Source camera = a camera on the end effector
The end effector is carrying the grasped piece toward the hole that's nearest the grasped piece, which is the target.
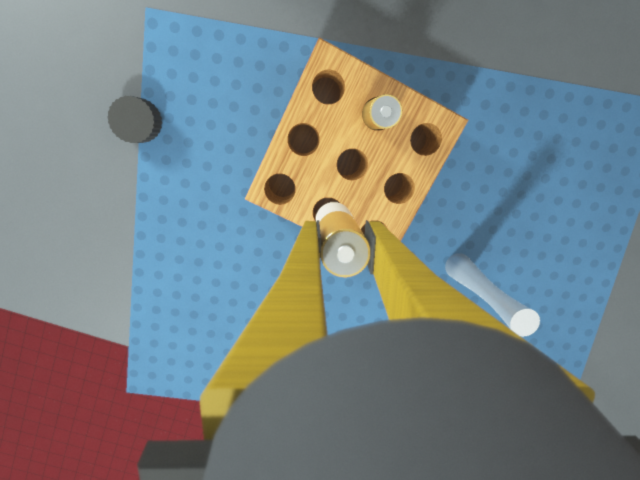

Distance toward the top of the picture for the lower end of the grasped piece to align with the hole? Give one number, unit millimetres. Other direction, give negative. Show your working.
Leading end at (333, 220), hole at (327, 212)
Gap along the axis ≈ 70.3 mm
Pushed straight in, it lands at (327, 201)
Its miss has a component of 11.3 px toward the top of the picture
Scale that way ≈ 1.33 px/mm
Offset = 11.3 / 1.33 = 8.5 mm
Answer: -8.5
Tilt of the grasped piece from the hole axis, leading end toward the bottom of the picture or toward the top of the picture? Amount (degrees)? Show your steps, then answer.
Leading end at (333, 220)
50 mm back along its center line: (341, 241)
If it were straight, that would be at (341, 241)
The difference has a component of 0.0 px toward the top of the picture
At about 2.1 px/mm, that's 0.0 / 2.1 = 0.0 mm
Its rear end leans asin(0.0 / 50) = 0° that way
Answer: 0°
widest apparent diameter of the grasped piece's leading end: 36 px
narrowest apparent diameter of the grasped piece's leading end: 35 px
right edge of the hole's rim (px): (343, 212)
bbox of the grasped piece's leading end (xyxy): [315, 202, 351, 237]
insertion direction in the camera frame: [-0.03, -0.25, 0.97]
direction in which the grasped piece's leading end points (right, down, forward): [-0.03, -0.25, 0.97]
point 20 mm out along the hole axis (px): (329, 217)
